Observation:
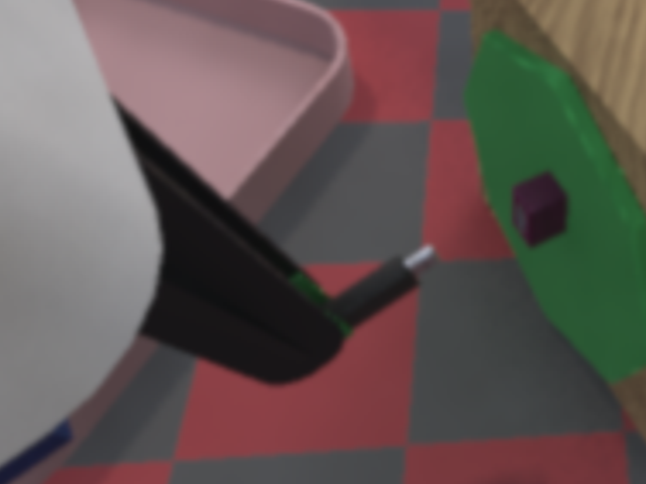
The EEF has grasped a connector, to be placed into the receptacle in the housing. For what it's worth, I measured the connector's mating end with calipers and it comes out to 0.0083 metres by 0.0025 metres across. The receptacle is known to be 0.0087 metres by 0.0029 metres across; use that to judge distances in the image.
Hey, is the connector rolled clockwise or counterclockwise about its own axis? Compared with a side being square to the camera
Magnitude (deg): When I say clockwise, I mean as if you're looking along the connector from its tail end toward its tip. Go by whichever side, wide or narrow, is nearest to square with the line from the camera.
Unclear from this view: probably between 7 degrees clockwise and 39 degrees counterclockwise. A closer look or another angle would help.
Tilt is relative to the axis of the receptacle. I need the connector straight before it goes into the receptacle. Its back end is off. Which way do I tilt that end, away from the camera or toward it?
Toward the camera.
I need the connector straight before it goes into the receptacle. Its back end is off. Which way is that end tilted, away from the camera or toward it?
Away from the camera.
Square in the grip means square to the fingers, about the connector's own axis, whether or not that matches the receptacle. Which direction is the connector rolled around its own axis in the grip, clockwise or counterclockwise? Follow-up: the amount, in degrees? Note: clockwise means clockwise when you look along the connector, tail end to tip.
Can't tell exactly from this view: somewhere between 18 degrees clockwise and 29 degrees counterclockwise. I'd look again from closer, or from another side.
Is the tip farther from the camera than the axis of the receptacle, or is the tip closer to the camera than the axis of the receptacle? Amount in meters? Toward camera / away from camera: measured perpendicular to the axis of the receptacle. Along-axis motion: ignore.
Hard to tell from this view: probably between 0.0020 m closer and 0.0110 m farther. A closer look or another angle would help.
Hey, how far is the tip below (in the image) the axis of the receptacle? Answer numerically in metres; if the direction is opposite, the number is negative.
-0.0011
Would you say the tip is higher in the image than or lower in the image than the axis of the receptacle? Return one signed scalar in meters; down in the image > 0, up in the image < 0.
-0.0011
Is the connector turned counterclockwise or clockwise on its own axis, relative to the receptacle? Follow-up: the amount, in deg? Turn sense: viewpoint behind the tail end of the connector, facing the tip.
Can't tell exactly from this view: probably between 32 degrees clockwise and 15 degrees counterclockwise. I'd look again from closer, or from another side.
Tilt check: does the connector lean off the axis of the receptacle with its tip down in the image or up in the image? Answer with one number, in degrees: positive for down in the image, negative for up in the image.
-9
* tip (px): (435, 252)
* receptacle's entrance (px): (520, 218)
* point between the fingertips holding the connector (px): (310, 343)
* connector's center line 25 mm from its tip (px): (342, 314)
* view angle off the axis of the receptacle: 74 degrees
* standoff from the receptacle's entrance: 0.0214 m
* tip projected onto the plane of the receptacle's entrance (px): (514, 216)
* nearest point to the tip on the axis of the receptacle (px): (440, 255)
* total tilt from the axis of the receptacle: 16 degrees
